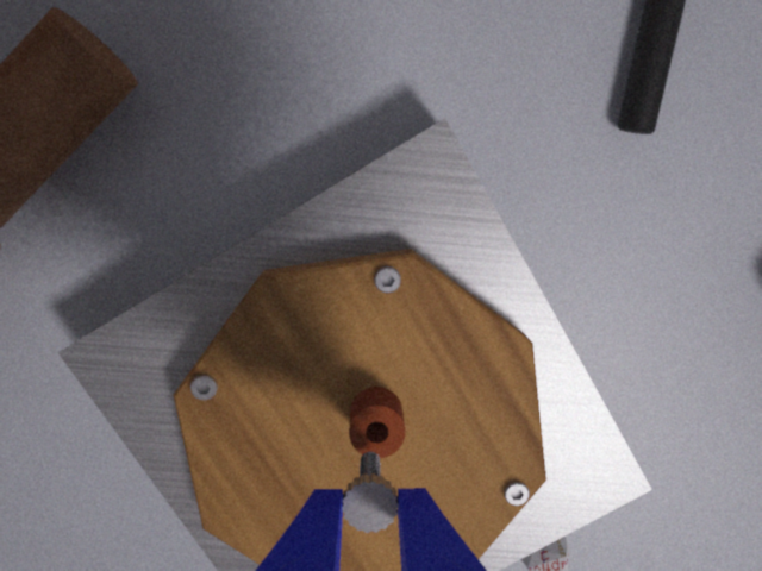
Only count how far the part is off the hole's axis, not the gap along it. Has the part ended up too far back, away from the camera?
Yes
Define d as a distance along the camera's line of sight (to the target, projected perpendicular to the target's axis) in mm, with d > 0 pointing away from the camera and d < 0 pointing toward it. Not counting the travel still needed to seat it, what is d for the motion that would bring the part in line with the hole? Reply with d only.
-5
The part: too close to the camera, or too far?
Too far
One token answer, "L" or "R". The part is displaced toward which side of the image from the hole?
L
